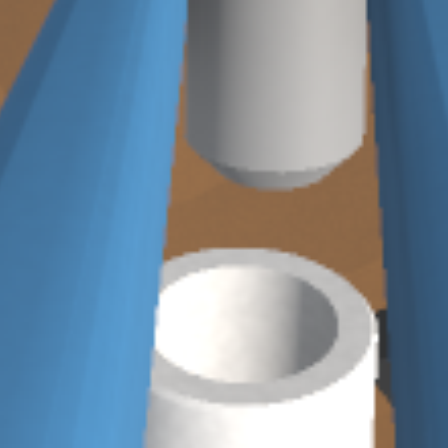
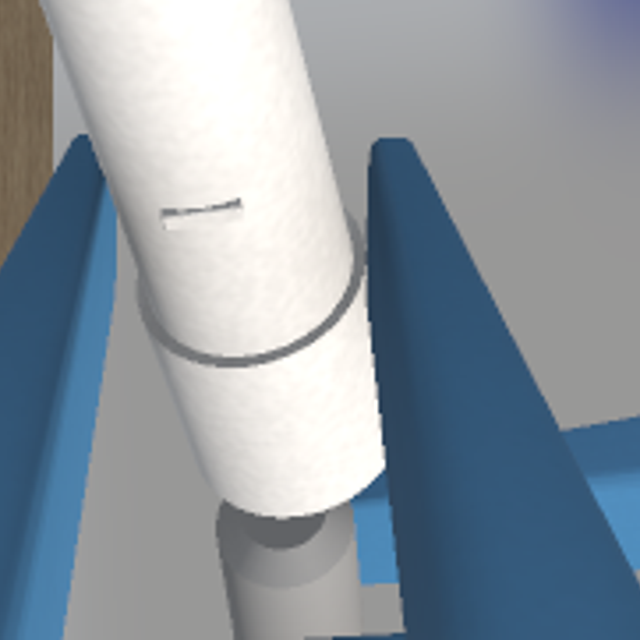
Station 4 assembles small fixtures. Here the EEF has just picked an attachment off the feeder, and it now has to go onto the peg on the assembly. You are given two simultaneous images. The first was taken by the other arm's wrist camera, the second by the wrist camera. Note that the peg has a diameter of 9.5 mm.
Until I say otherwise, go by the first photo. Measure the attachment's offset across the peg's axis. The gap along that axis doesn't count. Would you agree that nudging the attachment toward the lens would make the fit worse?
Yes

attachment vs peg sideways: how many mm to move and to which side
1.4 mm, right

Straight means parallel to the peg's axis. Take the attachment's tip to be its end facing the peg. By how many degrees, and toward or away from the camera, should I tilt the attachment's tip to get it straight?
7 degrees, away from the camera.

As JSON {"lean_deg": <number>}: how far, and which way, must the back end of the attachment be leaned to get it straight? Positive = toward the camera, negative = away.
{"lean_deg": 7}
